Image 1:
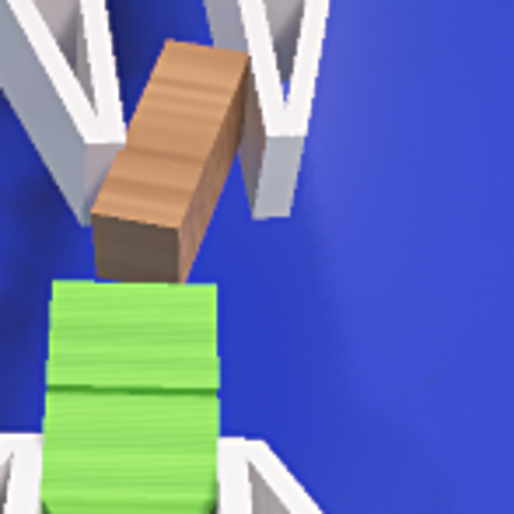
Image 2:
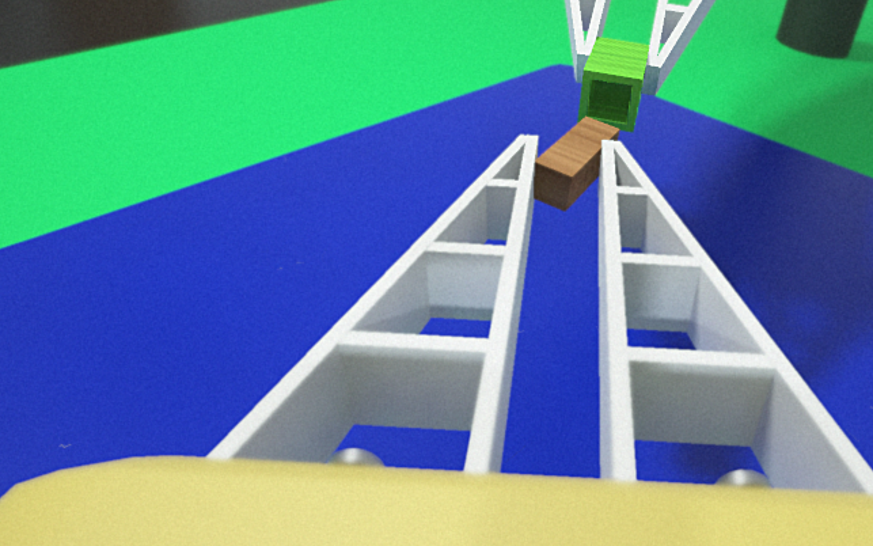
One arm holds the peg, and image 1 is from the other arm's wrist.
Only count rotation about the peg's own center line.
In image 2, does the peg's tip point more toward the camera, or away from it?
Away
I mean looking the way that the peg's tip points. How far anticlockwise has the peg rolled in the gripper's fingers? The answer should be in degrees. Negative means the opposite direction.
-7
